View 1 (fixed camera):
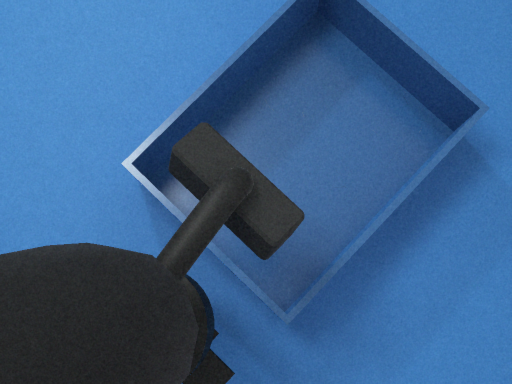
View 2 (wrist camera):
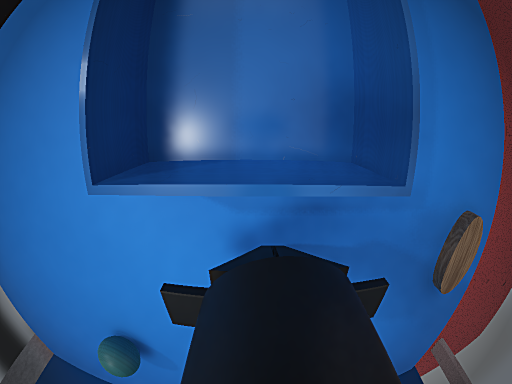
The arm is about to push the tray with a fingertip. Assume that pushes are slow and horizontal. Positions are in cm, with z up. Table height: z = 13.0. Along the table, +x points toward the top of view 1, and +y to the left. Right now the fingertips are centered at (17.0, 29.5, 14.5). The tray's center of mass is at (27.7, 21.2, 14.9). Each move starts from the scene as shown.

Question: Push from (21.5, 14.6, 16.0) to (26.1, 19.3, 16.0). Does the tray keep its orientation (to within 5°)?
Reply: Yes

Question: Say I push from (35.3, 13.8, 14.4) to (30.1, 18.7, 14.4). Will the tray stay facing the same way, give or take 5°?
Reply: Yes.

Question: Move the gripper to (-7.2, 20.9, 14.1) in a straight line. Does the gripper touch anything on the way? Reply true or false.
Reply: false

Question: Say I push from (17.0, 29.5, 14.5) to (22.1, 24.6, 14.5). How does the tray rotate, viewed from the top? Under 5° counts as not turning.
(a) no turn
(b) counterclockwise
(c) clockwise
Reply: a

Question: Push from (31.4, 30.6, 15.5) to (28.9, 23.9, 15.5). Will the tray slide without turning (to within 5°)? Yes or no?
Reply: Yes

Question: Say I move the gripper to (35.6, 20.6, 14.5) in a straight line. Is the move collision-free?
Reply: No.

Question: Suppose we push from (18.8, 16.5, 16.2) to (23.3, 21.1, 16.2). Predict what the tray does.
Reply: It slides, and turns clockwise by about 10° (seen from above).

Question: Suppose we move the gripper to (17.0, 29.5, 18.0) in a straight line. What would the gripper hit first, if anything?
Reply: Nothing

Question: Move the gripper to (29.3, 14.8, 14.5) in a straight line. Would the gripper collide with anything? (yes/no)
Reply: yes
